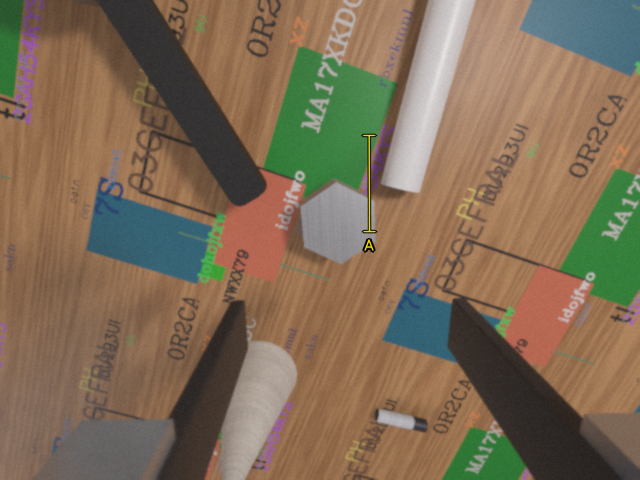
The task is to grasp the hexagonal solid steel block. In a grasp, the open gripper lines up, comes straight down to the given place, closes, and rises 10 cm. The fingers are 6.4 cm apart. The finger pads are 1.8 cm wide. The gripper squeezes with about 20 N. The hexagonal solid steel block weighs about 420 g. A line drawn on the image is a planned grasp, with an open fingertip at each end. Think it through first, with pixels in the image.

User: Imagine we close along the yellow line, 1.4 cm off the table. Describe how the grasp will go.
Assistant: Open fingertips: (369, 135) and (369, 231)
Way in: a finger hits the hexagonal solid steel block at (360, 238).
Answer: A finger hits the hexagonal solid steel block on the way in.
